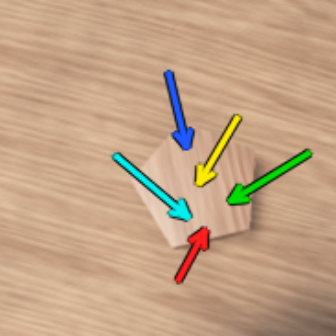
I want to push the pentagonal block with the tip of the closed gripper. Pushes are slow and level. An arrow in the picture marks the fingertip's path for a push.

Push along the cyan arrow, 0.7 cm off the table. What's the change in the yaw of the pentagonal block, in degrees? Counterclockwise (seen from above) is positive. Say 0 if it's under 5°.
50
